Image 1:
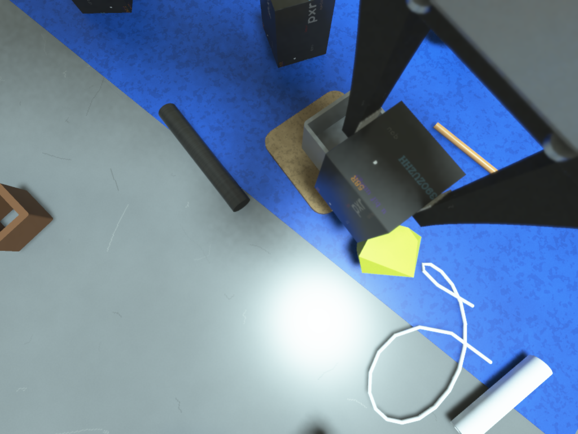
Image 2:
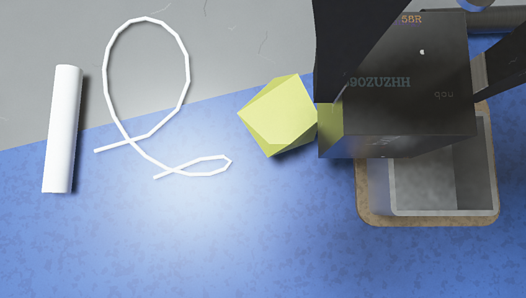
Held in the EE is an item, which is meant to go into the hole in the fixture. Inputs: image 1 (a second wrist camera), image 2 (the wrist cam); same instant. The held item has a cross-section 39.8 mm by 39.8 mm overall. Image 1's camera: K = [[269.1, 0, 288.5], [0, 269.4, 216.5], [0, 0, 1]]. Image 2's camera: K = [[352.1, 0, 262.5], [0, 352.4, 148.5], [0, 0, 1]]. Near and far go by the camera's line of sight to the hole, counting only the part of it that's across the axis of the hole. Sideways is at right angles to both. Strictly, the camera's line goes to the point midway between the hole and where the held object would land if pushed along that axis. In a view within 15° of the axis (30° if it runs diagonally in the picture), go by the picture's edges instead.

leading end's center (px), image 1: [362, 194]
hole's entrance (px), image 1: [354, 131]
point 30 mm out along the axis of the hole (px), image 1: [369, 101]
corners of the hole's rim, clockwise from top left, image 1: [307, 124], [360, 88], [402, 138], [349, 176]
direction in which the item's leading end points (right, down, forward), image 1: [0.00, 0.17, 0.99]
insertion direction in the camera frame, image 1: [0.00, 0.17, 0.99]
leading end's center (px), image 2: [362, 113]
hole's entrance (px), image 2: [440, 162]
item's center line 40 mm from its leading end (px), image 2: [395, 81]
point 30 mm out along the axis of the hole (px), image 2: [483, 151]
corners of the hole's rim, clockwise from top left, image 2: [390, 116], [483, 116], [493, 210], [396, 210]
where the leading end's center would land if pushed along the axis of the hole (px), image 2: [361, 114]
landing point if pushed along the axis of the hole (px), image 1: [362, 195]

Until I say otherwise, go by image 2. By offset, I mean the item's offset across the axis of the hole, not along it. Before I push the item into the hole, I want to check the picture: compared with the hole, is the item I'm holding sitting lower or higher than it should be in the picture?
higher

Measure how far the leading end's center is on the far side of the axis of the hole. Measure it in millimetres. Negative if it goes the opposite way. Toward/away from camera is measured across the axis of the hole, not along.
-20.4

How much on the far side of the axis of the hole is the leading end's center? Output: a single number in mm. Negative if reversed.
-20.4

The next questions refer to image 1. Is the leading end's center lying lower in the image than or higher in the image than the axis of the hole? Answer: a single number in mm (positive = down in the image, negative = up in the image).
39.8
